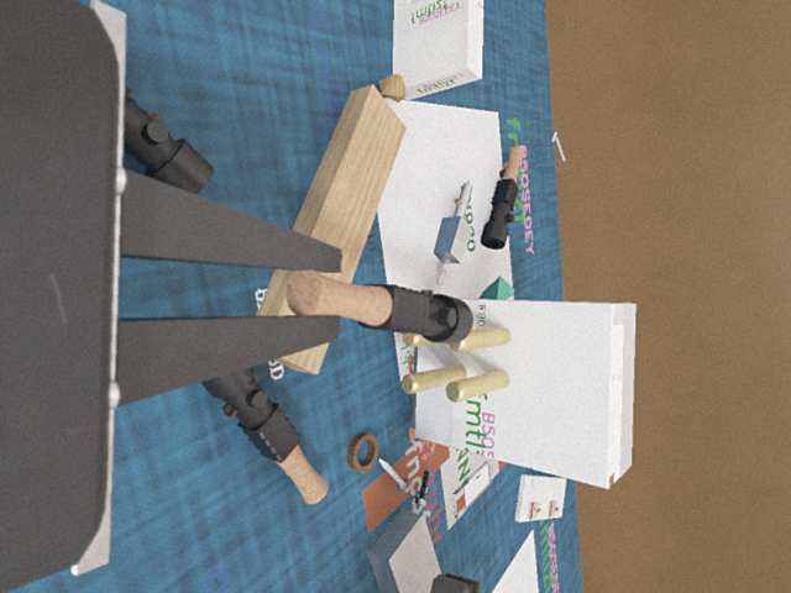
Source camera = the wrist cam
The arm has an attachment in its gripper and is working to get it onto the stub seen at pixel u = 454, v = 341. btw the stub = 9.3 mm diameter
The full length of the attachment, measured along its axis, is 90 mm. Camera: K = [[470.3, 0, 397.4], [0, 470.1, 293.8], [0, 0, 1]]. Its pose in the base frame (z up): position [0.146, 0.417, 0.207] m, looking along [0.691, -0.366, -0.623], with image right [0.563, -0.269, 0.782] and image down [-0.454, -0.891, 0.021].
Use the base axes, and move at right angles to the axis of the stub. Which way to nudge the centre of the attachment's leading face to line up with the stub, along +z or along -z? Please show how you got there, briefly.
Move down in the image ≈ 8.9 mm, along [-0.47, -0.87, 0.13]
Move farther from the camera ≈ 2.9 mm, along [-0.06, -0.12, -0.99]
z: 8.9 × 0.13 + 2.9 × -0.99 = -1.7 mm
So: -z
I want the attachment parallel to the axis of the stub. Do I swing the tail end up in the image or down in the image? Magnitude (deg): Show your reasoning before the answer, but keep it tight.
Leading end at x=452, y=320
50 mm back along its center line: x=386, y=308
If it were straight, that would be at x=374, y=324
The difference has a component of 14.9 px up in the image
At about 2.92 px/mm, that's 14.9 / 2.92 = 5.1 mm
Its tail end leans asin(5.1 / 50) = 6° that way, so its leading end points down in the image
So: Down, 6°
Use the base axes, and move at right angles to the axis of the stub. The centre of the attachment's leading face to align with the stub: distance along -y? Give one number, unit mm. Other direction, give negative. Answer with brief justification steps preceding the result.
Move down in the image ≈ 8.9 mm, along [-0.47, -0.87, 0.13]
Move farther from the camera ≈ 2.9 mm, along [-0.06, -0.12, -0.99]
y: 8.9 × -0.87 + 2.9 × -0.12 = -8.1 mm
So: +8.1
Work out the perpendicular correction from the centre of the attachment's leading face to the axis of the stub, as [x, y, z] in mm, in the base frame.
[-4.4, -8.2, -1.7]
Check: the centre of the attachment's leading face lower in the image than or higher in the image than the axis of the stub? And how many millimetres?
Higher, 8.9 mm
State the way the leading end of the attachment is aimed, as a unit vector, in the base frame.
[0.82, -0.57, -0.09]
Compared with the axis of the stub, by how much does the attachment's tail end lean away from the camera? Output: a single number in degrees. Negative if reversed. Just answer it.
-6
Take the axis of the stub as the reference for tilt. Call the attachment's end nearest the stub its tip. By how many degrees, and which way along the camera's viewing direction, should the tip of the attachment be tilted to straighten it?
6° toward the camera
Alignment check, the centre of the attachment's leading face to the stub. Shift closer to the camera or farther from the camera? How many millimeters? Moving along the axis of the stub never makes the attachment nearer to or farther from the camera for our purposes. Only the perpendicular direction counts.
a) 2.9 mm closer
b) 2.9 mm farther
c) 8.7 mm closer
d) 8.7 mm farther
b
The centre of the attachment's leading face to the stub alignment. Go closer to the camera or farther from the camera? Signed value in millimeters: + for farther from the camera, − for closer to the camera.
+2.9
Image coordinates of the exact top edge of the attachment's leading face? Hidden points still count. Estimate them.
x=451, y=298
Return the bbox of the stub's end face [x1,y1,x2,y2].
[447, 333, 461, 349]
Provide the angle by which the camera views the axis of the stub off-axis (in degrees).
32°
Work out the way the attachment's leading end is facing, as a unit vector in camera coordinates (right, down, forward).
[0.54, 0.13, 0.83]
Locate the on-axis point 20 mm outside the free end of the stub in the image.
x=428, y=344
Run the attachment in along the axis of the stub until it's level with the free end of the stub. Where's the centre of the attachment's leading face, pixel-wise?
x=458, y=320
